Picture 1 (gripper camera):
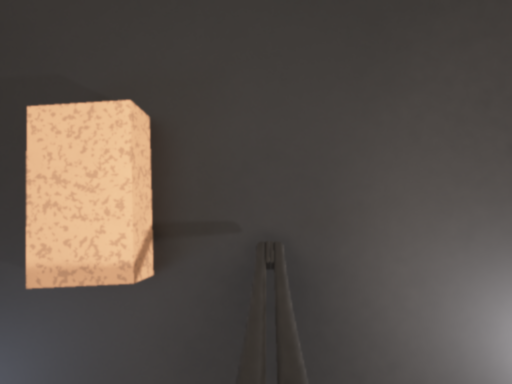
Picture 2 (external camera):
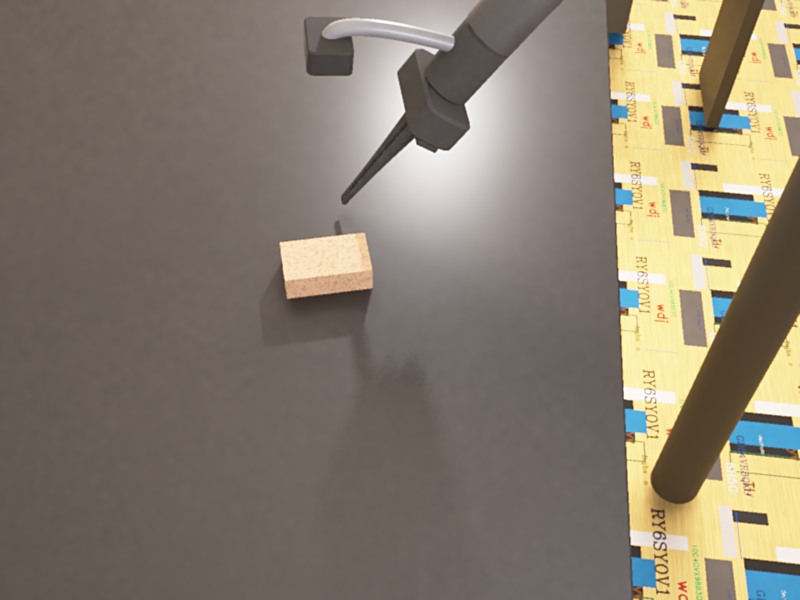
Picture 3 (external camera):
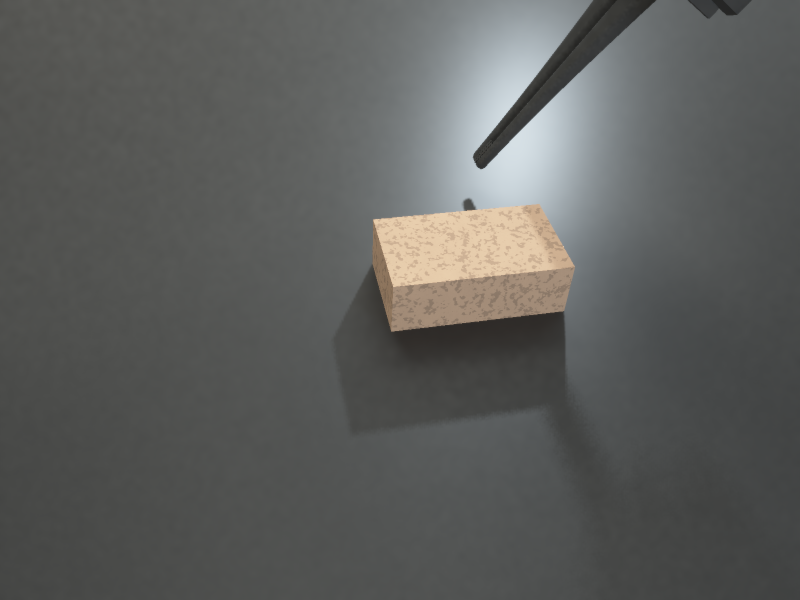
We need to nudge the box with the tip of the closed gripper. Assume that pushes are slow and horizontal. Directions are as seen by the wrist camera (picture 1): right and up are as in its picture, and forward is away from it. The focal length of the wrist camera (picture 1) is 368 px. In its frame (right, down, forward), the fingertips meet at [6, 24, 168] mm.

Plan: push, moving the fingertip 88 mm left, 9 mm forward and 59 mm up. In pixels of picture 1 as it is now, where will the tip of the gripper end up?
[86, 119]

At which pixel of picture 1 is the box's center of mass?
[93, 195]

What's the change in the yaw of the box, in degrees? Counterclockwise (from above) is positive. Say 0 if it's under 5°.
35
